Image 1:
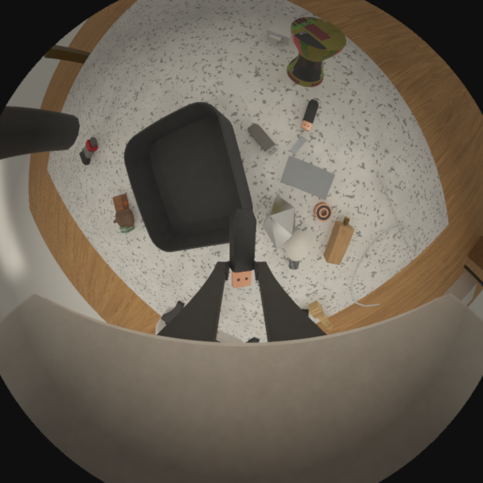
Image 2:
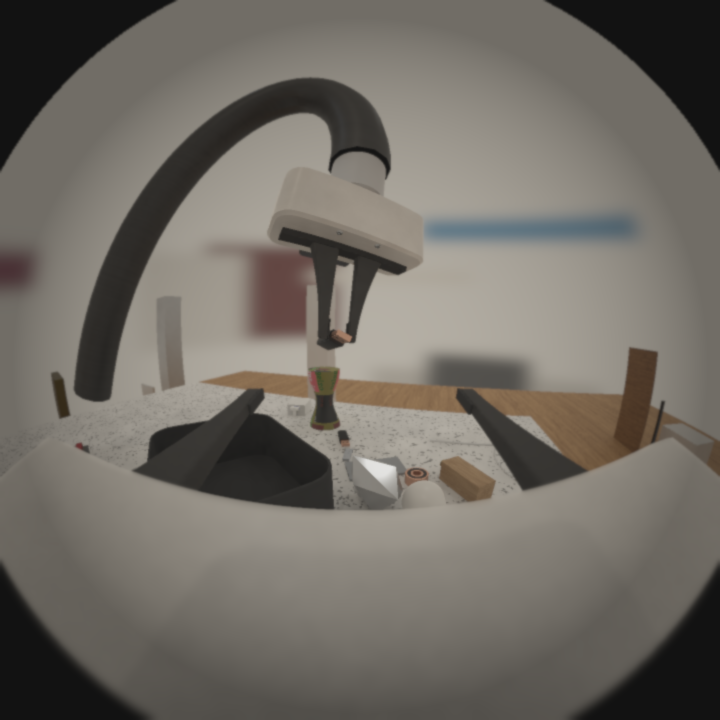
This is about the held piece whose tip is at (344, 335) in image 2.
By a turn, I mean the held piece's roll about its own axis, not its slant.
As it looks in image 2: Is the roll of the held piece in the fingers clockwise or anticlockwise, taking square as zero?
clockwise
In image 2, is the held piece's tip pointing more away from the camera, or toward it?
toward
